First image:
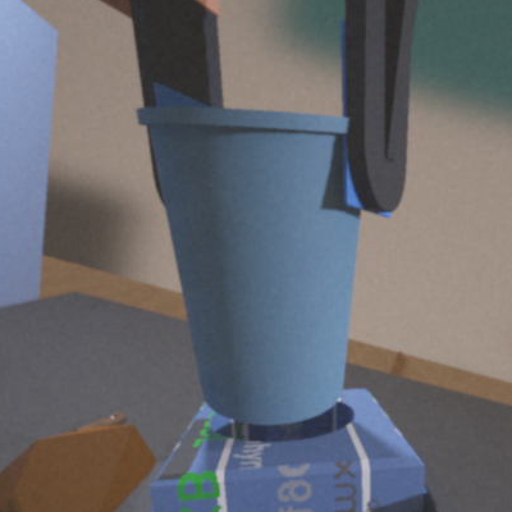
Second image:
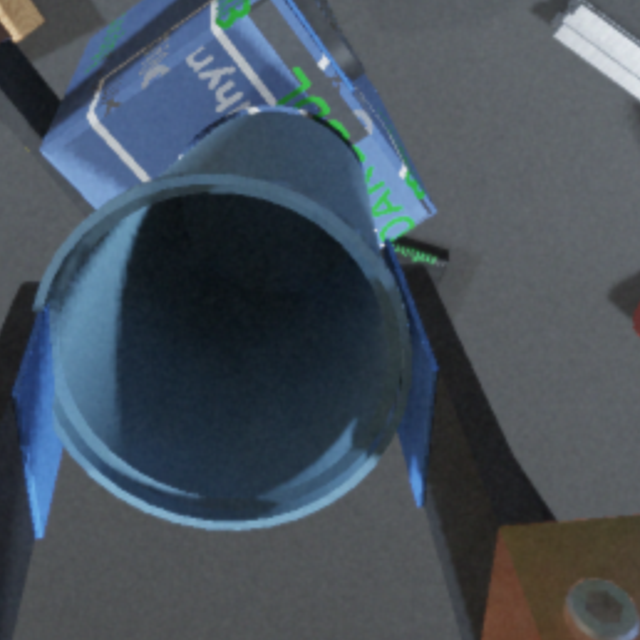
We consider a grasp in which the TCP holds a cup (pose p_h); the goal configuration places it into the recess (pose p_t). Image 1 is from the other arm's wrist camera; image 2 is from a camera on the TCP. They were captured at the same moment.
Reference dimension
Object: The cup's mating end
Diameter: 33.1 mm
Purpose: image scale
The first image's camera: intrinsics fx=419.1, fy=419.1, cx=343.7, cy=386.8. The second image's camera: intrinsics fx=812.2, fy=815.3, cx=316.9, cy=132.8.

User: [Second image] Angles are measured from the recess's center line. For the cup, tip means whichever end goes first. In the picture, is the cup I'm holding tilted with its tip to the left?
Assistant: No
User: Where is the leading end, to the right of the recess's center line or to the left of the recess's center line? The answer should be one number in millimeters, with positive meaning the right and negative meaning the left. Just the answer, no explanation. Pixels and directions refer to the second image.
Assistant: 0
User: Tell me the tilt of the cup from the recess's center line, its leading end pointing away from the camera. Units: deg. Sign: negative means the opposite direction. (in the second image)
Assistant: 12.7
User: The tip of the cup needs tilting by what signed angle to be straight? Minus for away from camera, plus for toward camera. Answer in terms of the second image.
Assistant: +12.7°
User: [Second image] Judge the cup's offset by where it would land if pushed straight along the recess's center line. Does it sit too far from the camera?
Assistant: No.
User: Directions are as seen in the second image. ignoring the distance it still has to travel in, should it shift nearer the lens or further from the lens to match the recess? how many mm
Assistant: further from the lens, 3 mm
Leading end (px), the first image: [274, 385]
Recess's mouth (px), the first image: [283, 415]
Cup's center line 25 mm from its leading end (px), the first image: [269, 283]
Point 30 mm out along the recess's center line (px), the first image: [277, 293]
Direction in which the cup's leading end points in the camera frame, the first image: [-0.04, 0.87, 0.49]
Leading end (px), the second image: [273, 205]
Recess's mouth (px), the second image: [269, 197]
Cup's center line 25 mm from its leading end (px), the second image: [254, 259]
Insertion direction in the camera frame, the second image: [-0.11, -0.41, 0.91]
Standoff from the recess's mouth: 8 mm
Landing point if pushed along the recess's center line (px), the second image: [270, 183]
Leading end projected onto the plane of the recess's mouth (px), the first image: [276, 418]
